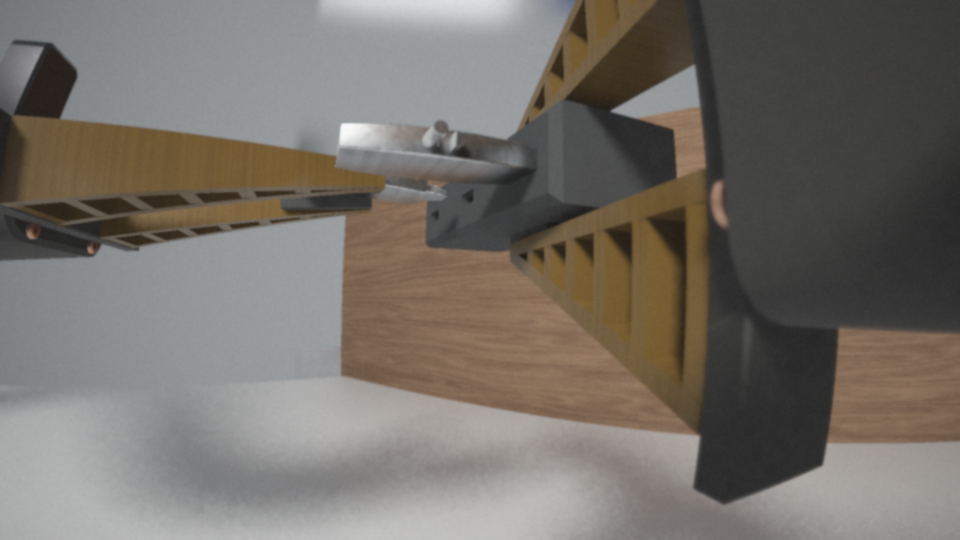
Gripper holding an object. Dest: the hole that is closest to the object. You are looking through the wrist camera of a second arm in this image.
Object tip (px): (444, 196)
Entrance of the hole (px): (467, 198)
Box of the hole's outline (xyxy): [461, 187, 473, 207]
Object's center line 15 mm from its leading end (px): (389, 184)
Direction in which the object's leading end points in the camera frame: [0.94, 0.16, 0.28]
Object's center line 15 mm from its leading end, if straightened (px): (388, 191)
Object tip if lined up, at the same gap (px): (446, 196)
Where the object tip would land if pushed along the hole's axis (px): (464, 198)
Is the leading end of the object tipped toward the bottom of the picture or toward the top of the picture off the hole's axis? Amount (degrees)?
Down, 6°
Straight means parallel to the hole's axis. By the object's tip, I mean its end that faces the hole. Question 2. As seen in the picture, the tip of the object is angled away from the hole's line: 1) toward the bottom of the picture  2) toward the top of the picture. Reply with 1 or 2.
1
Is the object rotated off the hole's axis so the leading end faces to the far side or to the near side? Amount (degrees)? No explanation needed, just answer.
Near side, 5°
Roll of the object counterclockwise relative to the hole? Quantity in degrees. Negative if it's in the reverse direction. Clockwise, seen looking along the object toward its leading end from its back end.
+2
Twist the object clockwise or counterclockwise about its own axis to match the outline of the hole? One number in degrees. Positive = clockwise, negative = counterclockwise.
+2
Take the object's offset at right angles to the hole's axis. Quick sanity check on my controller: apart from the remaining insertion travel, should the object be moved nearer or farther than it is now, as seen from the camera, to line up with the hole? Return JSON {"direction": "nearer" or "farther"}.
{"direction": "nearer"}
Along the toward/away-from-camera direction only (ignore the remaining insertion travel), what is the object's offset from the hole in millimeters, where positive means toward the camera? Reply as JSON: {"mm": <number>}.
{"mm": -1.9}
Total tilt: 8°
